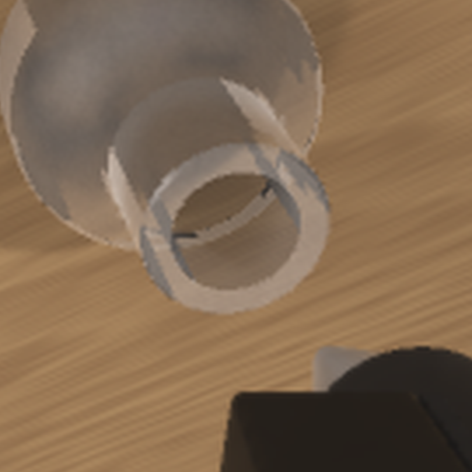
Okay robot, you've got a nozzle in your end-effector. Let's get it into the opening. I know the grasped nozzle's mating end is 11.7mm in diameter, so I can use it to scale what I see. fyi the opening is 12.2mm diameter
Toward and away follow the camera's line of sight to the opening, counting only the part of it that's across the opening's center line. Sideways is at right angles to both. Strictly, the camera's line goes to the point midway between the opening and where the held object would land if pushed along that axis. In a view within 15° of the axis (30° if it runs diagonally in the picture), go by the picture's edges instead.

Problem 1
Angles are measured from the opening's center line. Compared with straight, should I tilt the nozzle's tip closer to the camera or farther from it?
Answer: Closer to the camera.
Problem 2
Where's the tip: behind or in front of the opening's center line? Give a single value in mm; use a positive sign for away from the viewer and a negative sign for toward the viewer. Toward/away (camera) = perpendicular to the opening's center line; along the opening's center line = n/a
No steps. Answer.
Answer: -5
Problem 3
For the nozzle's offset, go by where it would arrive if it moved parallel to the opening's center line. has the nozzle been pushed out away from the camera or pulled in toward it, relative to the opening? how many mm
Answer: pulled in toward the camera, 5 mm
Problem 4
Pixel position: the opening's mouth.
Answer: (235, 232)
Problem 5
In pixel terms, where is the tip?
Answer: (329, 360)
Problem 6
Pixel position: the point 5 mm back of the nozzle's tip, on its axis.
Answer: (348, 380)
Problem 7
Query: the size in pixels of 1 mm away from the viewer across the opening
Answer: 9.3
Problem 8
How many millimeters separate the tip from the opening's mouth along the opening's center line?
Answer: 37 mm
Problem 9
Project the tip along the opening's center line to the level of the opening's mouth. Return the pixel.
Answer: (223, 181)
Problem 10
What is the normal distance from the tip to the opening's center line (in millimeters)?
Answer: 5
